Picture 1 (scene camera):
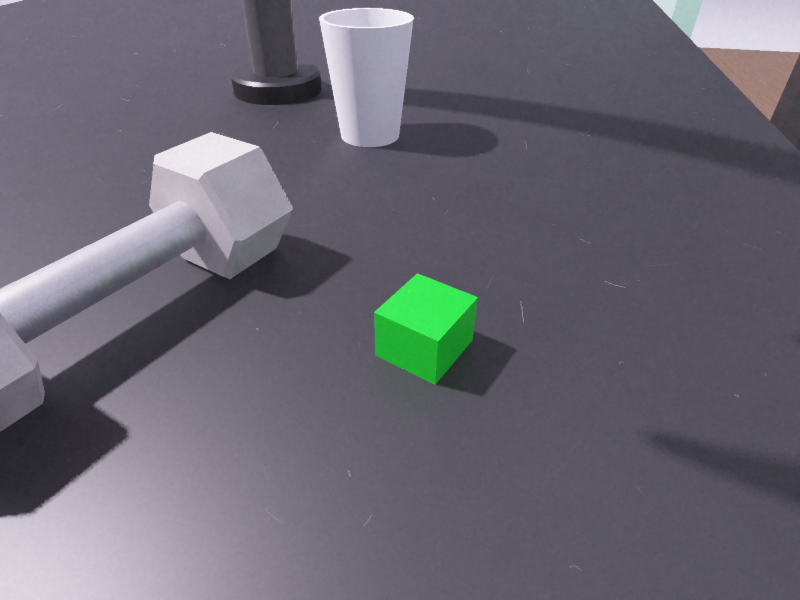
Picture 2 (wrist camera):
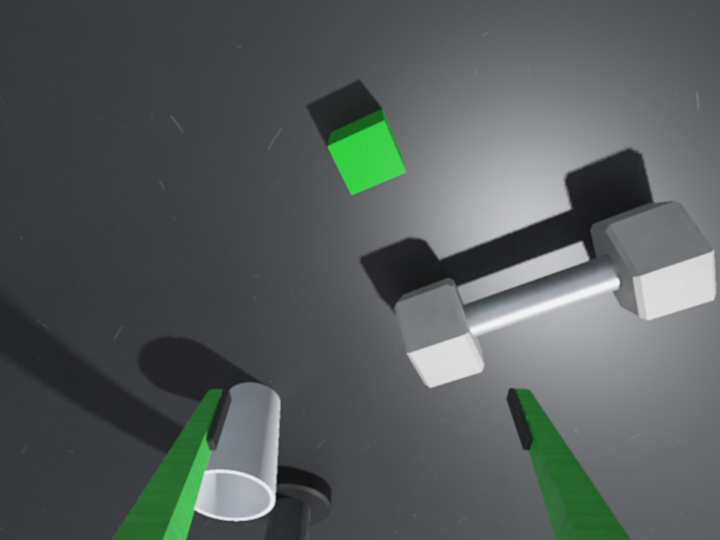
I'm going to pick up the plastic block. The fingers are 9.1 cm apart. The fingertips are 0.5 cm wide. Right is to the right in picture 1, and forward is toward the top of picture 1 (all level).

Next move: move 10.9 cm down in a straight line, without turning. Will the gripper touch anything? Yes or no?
No
